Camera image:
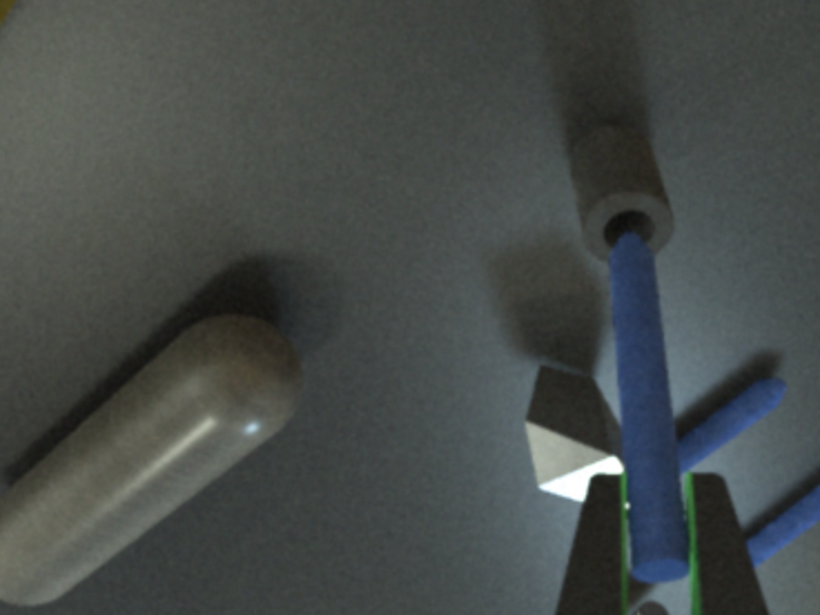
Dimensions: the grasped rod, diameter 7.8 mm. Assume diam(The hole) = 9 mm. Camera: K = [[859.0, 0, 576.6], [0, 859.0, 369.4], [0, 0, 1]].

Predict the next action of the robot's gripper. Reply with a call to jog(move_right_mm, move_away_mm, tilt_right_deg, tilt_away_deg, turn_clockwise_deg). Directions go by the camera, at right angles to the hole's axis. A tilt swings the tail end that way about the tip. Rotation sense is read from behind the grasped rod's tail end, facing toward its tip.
jog(0.2, 0.0, 6, -6, 0)
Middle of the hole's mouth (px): [628, 231]
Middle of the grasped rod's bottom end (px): [629, 238]
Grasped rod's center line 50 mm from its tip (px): [654, 501]
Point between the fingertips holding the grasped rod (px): [655, 477]
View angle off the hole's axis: 39.2°
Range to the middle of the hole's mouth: 15.0 cm
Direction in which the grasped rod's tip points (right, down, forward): [-0.03, -0.81, 0.59]
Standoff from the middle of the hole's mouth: 2.0 mm
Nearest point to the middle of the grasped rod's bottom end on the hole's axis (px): [630, 238]
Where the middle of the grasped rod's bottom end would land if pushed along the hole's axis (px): [627, 231]
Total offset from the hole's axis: 0.2 mm
